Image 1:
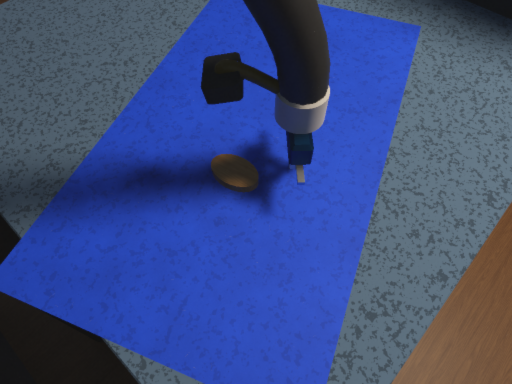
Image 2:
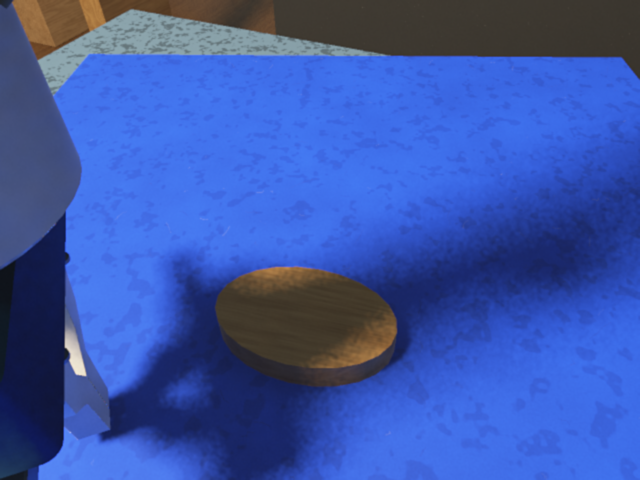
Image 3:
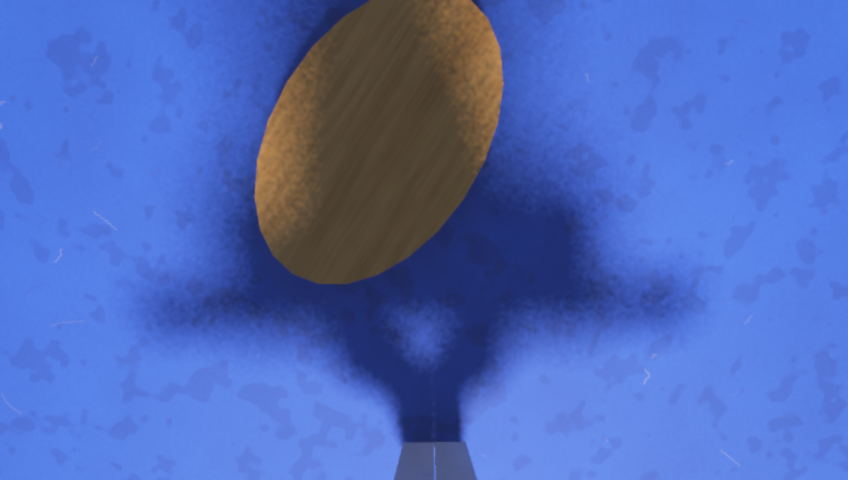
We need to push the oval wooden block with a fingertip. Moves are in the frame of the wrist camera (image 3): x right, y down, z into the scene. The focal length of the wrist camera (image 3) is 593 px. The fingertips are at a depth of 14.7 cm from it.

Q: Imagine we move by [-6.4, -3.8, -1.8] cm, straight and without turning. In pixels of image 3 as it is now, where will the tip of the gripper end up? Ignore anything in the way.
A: [139, 317]

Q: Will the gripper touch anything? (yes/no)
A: no

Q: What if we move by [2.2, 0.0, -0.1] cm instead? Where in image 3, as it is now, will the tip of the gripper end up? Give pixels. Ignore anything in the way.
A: [523, 462]
